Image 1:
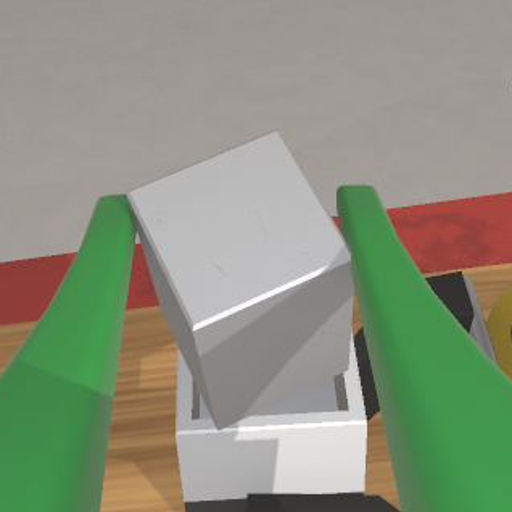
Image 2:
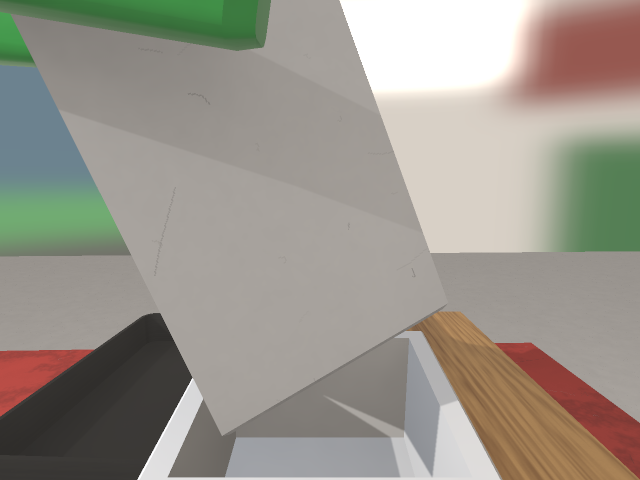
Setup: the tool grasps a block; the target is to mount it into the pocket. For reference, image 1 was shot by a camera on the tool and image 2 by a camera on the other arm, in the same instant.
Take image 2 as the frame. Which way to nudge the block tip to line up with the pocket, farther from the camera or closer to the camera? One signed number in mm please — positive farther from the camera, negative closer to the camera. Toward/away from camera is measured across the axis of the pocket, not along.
-2.1
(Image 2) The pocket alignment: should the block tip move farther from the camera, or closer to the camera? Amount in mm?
2.1 mm closer
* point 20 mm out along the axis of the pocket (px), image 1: (262, 266)
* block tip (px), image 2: (306, 334)
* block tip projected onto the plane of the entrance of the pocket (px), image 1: (254, 366)
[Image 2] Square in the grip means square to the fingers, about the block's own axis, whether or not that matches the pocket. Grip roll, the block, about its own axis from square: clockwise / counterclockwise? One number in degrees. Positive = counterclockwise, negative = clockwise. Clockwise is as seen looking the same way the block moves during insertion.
22.6
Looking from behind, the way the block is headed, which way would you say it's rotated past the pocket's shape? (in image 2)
Counterclockwise.
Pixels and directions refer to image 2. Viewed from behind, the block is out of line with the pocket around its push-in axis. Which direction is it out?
Counterclockwise
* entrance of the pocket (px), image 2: (319, 389)
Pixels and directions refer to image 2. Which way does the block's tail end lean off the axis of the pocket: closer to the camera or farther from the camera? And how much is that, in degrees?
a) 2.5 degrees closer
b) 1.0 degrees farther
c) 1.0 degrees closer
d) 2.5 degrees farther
d
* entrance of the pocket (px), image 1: (266, 359)
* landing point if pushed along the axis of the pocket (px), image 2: (307, 379)
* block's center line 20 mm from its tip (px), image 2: (233, 165)
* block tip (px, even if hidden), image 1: (253, 341)
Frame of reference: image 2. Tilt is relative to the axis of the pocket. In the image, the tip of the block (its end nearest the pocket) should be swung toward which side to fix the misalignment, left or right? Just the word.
left
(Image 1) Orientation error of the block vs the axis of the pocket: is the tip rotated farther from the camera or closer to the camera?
farther
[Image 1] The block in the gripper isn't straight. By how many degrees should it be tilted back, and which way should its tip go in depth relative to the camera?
21.9°, tip toward the camera
